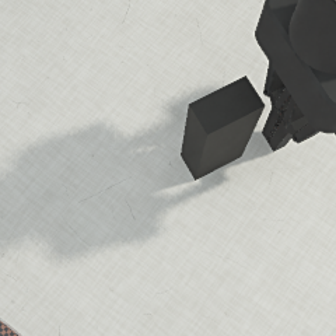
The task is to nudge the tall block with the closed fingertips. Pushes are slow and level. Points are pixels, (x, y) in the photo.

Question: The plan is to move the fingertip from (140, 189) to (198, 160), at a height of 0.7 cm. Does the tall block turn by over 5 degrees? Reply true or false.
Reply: false

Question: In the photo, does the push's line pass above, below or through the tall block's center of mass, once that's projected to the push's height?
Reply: Through it

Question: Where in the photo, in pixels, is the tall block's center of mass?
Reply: (218, 133)

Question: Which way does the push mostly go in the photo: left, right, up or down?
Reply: right
